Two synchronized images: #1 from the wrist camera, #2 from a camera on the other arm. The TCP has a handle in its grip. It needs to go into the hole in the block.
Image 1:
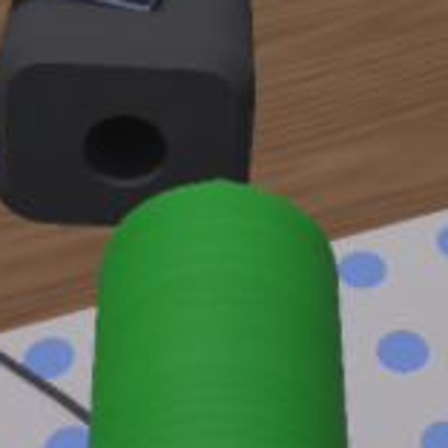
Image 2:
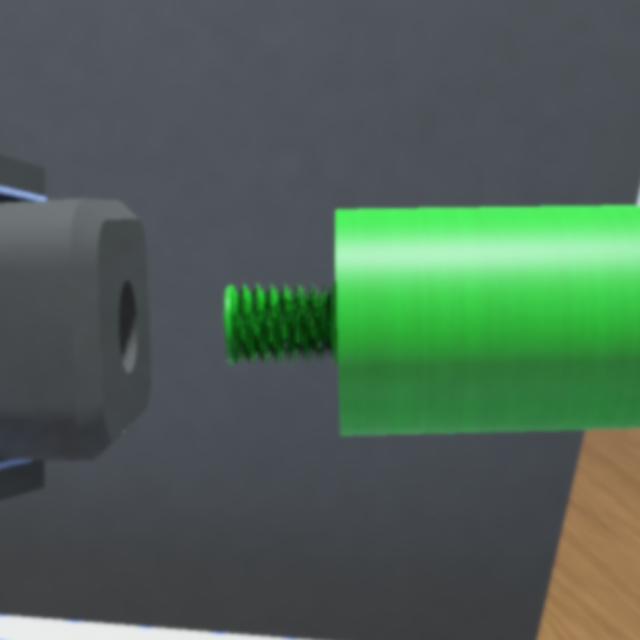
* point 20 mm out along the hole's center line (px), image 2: [308, 323]
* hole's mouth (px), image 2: [128, 326]
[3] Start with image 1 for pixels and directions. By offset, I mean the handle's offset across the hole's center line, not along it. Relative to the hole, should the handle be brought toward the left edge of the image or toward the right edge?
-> It should be brought toward the left edge.
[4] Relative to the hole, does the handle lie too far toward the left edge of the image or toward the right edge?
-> It lies too far toward the right edge.
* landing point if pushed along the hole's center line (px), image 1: [218, 163]
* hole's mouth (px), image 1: [125, 151]
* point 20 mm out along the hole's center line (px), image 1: [114, 251]
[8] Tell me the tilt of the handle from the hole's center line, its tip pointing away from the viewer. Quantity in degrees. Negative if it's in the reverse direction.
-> 0
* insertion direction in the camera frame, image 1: [0.00, -0.44, 0.90]
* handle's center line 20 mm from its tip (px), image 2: [401, 321]
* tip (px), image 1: [218, 211]
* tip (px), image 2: [228, 324]
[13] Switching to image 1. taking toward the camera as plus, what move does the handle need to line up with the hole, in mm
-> +1.1 mm
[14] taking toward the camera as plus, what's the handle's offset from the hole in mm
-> -1.1 mm
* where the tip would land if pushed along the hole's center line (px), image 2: [146, 326]
